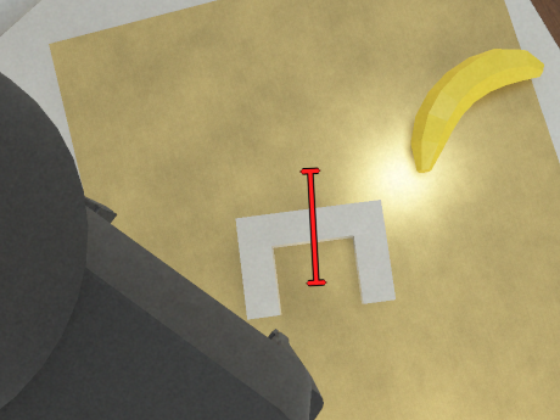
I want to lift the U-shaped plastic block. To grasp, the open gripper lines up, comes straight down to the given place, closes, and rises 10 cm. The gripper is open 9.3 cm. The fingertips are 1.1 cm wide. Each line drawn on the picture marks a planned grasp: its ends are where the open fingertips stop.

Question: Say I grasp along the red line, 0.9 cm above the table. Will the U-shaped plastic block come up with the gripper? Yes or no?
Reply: Yes
